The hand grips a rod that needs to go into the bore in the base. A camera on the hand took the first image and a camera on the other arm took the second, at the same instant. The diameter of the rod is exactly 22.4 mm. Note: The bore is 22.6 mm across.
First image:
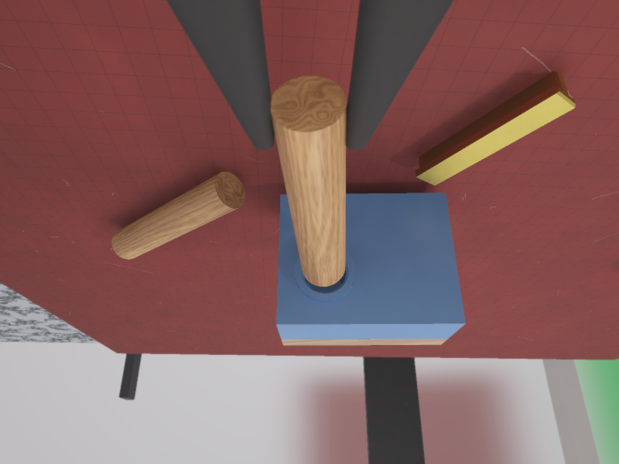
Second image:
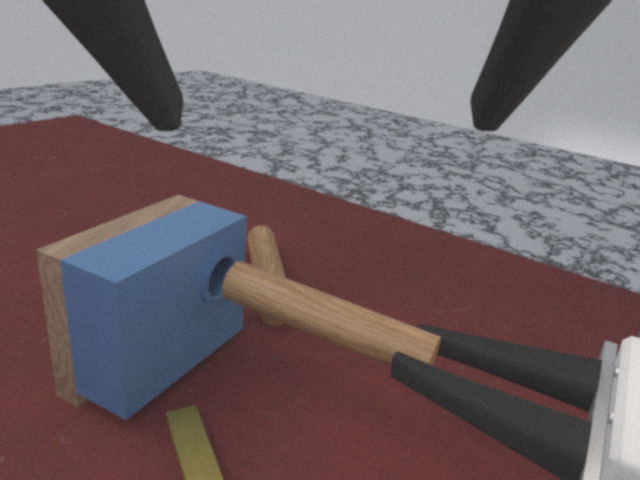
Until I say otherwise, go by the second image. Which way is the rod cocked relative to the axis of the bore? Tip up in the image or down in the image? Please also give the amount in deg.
up, 1 degree
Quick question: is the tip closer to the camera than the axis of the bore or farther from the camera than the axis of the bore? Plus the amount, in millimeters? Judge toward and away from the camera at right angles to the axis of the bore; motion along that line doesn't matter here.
farther, 0.5 mm
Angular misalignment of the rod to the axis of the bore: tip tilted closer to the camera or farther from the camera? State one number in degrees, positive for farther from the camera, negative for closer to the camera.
-4
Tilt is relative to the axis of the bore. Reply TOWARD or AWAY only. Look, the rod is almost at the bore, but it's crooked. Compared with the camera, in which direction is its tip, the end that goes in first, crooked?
TOWARD
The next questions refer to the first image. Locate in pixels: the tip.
[323, 266]
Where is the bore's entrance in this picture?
[324, 270]
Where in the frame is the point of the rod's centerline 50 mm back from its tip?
[318, 216]
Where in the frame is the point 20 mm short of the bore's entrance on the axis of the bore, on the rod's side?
[325, 256]
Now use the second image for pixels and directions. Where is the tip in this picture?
[234, 280]
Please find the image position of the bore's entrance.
[222, 277]
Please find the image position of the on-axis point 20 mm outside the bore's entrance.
[252, 288]
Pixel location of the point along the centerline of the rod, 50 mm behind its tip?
[314, 312]
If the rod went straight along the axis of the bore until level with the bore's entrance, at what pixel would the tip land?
[223, 276]
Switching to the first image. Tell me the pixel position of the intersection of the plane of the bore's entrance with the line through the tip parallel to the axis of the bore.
[323, 271]
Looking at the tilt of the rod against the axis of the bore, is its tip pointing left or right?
right
